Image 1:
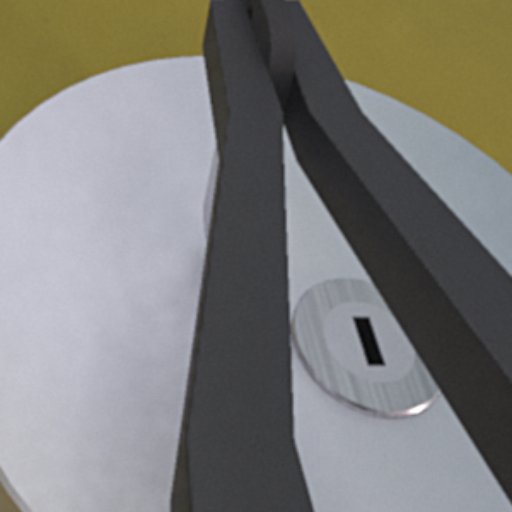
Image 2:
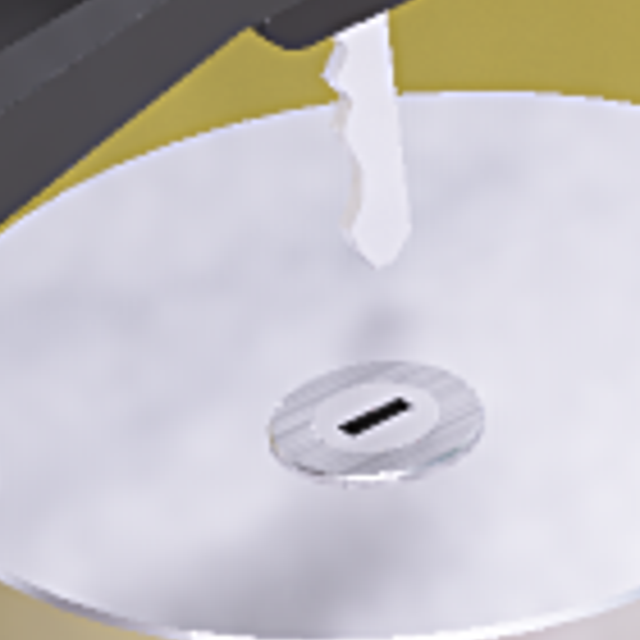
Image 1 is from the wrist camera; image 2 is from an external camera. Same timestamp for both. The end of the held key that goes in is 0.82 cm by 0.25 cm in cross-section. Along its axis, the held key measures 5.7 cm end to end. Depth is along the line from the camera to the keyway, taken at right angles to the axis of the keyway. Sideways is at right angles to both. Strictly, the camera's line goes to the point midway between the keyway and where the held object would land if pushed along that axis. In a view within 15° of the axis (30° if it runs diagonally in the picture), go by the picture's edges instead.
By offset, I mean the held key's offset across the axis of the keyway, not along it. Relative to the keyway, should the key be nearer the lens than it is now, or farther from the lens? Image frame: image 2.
Nearer
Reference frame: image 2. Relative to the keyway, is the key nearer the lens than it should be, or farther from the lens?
Farther
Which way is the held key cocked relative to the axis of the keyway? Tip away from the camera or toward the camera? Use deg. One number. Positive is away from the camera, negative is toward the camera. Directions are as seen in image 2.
0
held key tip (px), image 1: (211, 236)
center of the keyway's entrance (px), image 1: (368, 340)
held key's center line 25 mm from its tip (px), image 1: (233, 137)
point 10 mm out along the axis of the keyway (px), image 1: (383, 303)
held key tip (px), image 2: (378, 261)
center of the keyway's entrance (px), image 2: (375, 417)
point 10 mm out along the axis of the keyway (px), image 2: (366, 340)
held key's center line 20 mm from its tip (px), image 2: (360, 110)
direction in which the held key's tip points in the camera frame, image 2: [0.11, 0.87, 0.48]
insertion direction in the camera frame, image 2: [0.11, 0.87, 0.48]
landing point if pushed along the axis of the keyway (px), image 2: (381, 281)
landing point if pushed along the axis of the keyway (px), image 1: (209, 246)
